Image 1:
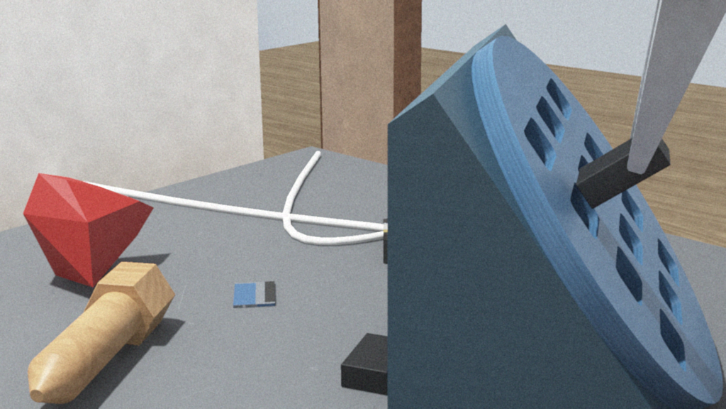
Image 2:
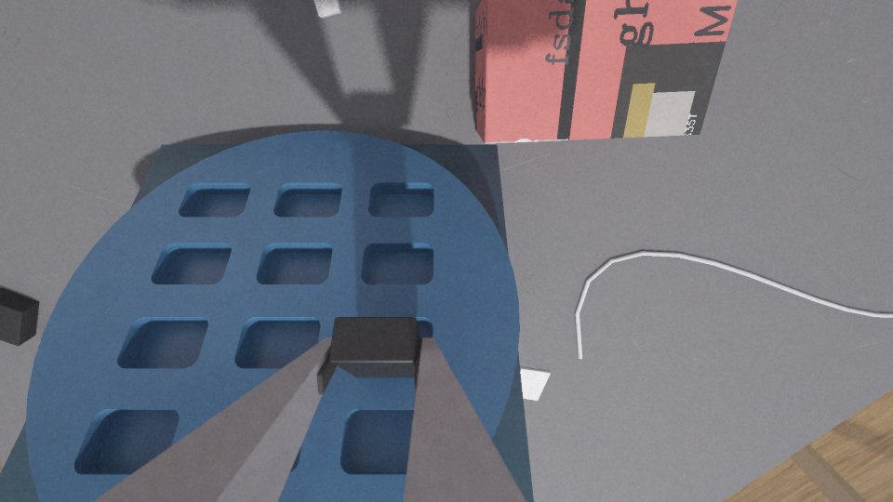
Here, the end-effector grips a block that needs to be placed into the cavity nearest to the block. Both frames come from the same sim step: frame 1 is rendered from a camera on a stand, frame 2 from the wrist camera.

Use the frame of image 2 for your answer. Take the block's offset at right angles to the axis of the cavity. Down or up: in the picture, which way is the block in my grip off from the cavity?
down
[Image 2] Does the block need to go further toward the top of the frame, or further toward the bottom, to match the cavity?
Further toward the top
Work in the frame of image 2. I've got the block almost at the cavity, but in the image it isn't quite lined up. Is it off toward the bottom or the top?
bottom
